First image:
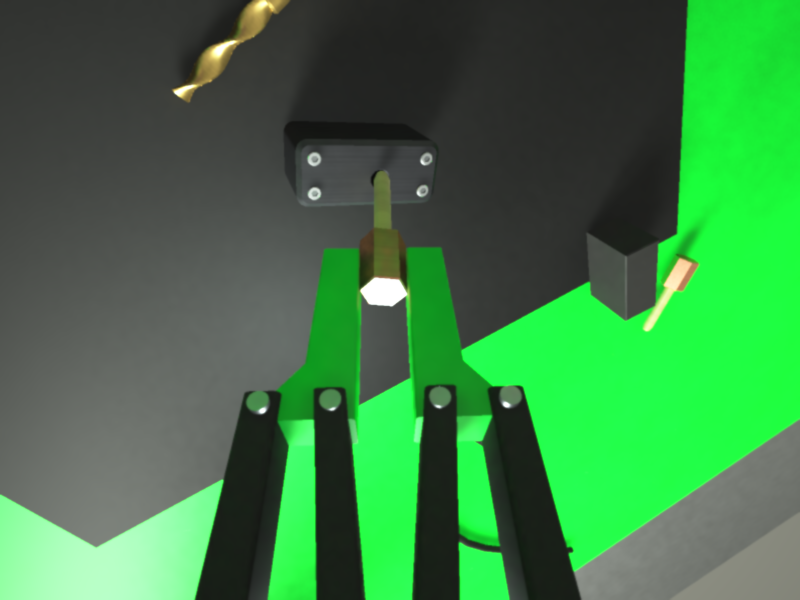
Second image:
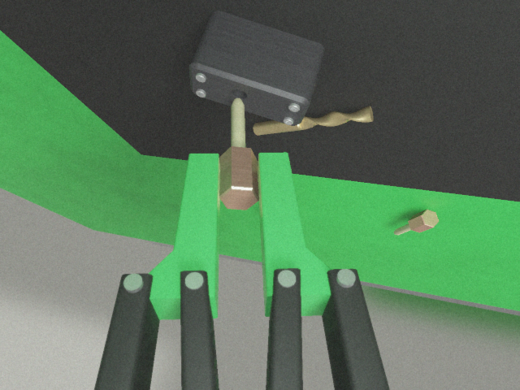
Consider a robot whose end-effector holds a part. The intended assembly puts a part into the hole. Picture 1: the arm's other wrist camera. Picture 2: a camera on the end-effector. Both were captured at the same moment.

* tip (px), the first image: (381, 175)
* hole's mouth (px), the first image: (379, 179)
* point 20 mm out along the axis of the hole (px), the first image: (399, 199)
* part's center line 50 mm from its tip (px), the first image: (383, 291)
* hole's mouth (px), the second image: (239, 94)
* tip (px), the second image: (237, 101)
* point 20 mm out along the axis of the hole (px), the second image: (224, 137)
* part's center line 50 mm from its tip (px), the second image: (239, 199)
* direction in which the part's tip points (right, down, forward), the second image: [-0.03, -0.79, 0.61]
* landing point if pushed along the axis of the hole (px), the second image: (239, 97)
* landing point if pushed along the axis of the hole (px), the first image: (379, 173)

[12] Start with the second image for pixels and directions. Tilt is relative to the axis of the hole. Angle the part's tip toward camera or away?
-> toward

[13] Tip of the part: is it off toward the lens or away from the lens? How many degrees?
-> Away from the lens, 22.7°

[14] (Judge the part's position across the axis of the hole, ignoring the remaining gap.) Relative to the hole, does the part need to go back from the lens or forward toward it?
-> Forward toward the lens, 2.0 mm.

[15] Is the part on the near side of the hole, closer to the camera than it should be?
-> No

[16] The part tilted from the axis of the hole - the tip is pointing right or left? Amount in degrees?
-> left, 12.7°

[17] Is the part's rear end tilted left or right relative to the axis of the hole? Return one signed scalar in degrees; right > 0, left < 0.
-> 12.7
